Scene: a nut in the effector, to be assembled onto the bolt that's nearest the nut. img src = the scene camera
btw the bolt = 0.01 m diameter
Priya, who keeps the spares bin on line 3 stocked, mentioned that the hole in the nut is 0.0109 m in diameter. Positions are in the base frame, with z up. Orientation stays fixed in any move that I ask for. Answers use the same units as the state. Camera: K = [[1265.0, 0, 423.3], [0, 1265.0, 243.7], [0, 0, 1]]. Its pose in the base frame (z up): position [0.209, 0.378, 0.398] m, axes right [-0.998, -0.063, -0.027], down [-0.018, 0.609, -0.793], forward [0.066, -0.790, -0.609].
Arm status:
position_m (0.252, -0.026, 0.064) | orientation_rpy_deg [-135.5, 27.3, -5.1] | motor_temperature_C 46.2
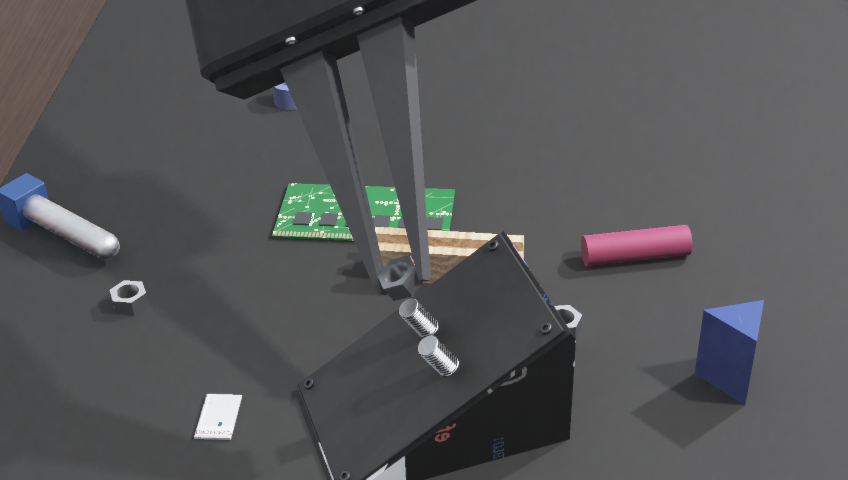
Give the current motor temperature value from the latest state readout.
46.2 C
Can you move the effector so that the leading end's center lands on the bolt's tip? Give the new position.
(0.252, -0.023, 0.054)
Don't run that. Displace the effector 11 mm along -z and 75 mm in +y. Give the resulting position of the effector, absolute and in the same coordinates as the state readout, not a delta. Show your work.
Now at (0.252, -0.026, 0.064)
Move by (0.000, 0.075, -0.011)
x: 0.252 + 0.000 = 0.252
y: -0.026 + 0.075 = 0.049
z: 0.064 - 0.011 = 0.053
Answer: (0.252, 0.049, 0.053)
